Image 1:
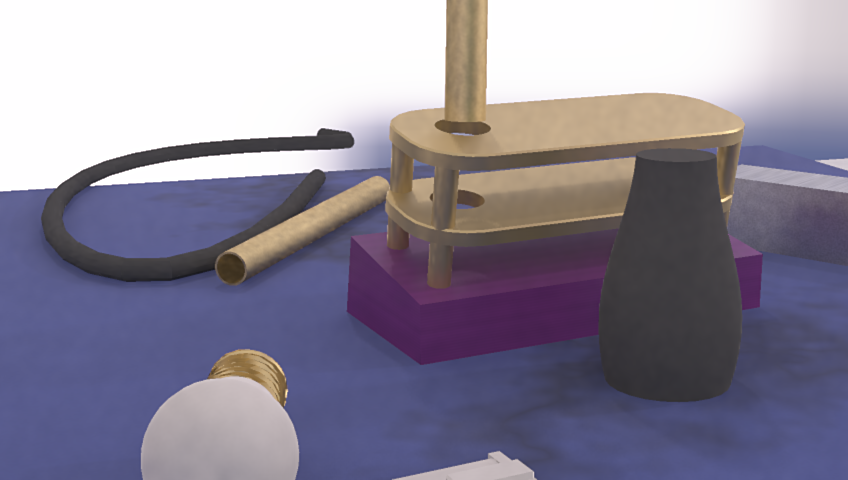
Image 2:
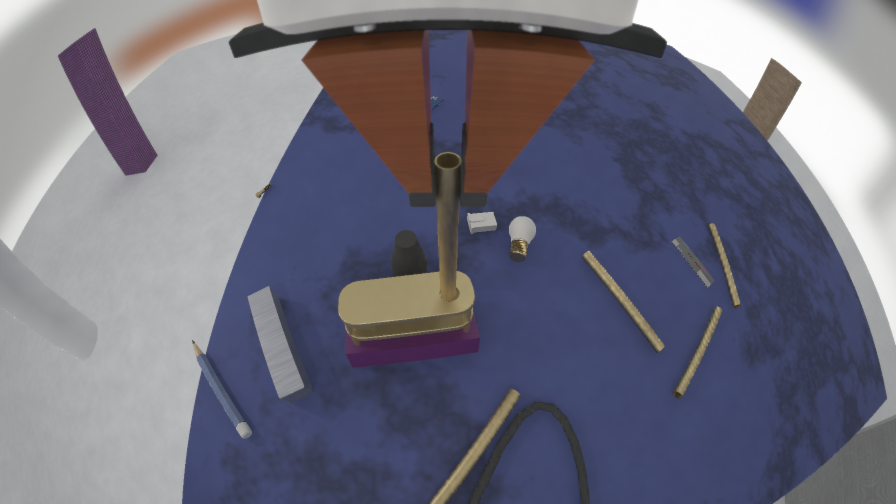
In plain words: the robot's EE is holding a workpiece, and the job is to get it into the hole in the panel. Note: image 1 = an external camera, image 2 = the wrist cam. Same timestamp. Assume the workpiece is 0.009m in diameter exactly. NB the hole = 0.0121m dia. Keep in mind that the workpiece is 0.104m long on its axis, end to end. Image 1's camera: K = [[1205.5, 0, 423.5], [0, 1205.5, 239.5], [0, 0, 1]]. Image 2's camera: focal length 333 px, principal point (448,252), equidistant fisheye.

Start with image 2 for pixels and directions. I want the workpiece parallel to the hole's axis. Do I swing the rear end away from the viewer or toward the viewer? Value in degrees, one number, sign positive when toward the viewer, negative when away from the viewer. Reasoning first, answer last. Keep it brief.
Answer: Leading end at (447,294)
50 mm back along its center line: (447,247)
If it were straight, that would be at (448,231)
The difference has a component of 14.6 px toward the viewer
At about 1.47 px/mm, that's 14.6 / 1.47 = 9.9 mm
Its rear end leans asin(9.9 / 50) = 11° that way, so its leading end points away from the viewer
=> -11
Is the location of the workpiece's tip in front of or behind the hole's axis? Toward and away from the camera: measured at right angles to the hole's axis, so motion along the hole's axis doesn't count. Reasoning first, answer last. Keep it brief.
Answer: Image 2: leading end at (447,294), hole at (449,293)
Image 1: leading end at (465,119), hole at (462,126)
Let g be the gap along the axis, d the offset away from image 2's camera, and s the offset to the right in image 2
s ≈ -0.9 mm
In image 2 it looks -0.5 mm out along the axis: 0.6 g + 0.8 d = -0.5
In image 1 it looks 1.5 mm out along the axis: 0.96 g - 0.28 d - 0.09 s = 1.5
Solving: g = 1.1 mm, d = -1.4 mm
=> In front
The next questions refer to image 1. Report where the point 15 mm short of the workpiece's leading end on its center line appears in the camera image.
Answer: (466,49)
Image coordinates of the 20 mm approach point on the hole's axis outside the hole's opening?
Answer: (469,34)
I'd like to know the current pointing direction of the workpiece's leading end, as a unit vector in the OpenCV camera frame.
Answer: [-0.01, 0.98, 0.20]
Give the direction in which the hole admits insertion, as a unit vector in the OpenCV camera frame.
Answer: [-0.06, 0.92, 0.38]
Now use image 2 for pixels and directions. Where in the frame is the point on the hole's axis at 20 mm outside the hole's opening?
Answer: (449,271)
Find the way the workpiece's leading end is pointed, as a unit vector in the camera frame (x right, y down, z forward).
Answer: [0.00, 0.54, 0.84]
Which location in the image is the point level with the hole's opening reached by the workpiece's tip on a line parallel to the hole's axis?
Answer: (447,295)
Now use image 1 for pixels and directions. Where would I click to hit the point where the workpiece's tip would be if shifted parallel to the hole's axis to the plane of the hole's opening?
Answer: (464,124)
